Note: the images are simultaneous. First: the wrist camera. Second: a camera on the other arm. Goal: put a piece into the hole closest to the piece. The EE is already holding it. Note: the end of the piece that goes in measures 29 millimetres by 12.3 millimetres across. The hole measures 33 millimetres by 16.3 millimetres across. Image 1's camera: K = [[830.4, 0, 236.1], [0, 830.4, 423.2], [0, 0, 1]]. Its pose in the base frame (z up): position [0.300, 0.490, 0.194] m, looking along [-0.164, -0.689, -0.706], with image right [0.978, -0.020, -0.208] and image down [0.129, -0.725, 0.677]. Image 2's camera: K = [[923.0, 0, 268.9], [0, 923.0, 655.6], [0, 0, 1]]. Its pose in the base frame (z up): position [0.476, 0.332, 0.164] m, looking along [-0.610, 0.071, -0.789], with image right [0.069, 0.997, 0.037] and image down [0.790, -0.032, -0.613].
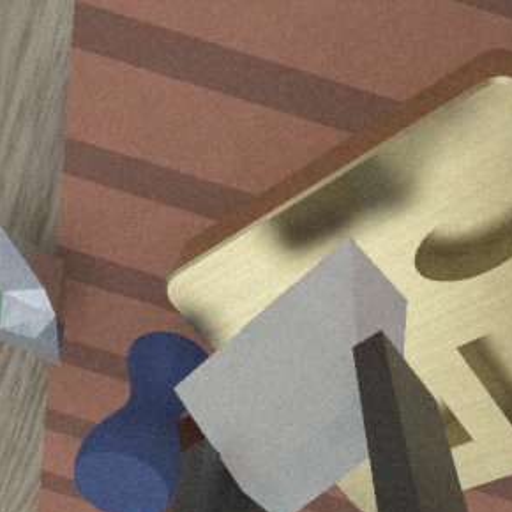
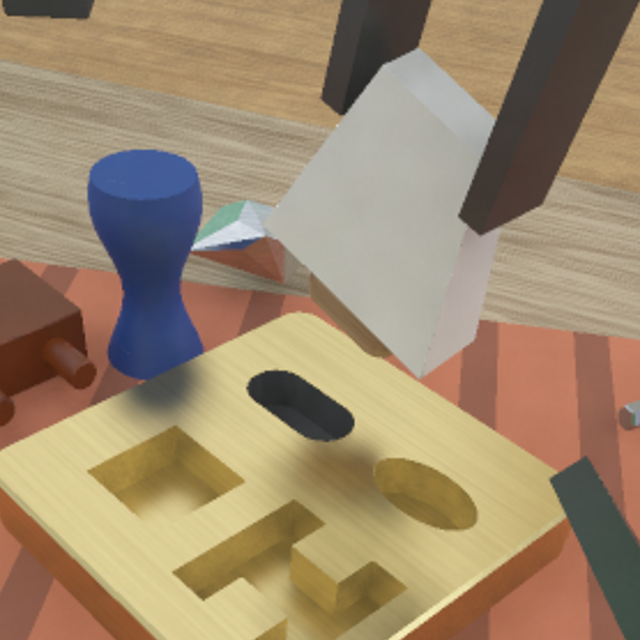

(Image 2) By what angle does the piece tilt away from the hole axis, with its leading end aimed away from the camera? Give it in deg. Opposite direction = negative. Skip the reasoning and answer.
14
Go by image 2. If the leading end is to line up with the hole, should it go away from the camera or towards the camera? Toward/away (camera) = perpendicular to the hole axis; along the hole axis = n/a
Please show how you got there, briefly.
Image 2: leading end at [353, 315], hole at [300, 404]
Image 1: leading end at [282, 323], hole at [322, 319]
Let g be the gap along the axis, d the offset away from image 2's camera, and s the offset to the right in image 2
s ≈ 11.2 mm
In image 2 it looks 21.7 mm out along the axis: 0.8 g + 0.6 d - 0.02 s = 21.7
In image 1 it looks -8.9 mm across the axis (right is positive): -1.0 d + 0.03 s = -8.9
Solving: g = 20.5 mm, d = 9.2 mm
Final answer: towards
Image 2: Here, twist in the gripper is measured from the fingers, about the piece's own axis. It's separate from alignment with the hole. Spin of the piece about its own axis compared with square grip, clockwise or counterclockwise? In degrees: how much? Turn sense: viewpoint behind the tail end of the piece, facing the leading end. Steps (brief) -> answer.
Across its leading end, its midline runs from [315, 277] to [392, 354]
Square in the fingers, that would run from [318, 276] to [389, 356]
So it's rolled about 5° counterclockwise
Final answer: counterclockwise, 5 deg
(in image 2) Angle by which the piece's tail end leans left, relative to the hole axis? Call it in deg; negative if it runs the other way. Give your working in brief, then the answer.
Leading end at [353, 315]
50 mm back along its center line: [436, 136]
If it were straight, that would be at [381, 90]
The difference has a component of 58.5 px right
At about 5.06 px/mm, that's 58.5 / 5.06 = 11.6 mm
Its tail end leans asin(11.6 / 50) = 13° that way, so its leading end points left
Final answer: -13
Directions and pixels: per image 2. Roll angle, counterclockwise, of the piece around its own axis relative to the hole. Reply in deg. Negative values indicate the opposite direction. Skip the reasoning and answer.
5
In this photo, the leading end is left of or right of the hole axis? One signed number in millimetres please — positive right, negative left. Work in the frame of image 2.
11.2
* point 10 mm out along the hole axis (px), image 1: [316, 342]
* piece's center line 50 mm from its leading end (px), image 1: [313, 441]
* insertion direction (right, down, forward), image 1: [0.21, -0.68, 0.71]
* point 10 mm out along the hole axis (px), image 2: [302, 370]
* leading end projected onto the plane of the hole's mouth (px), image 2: [345, 386]
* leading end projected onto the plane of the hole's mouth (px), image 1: [295, 276]
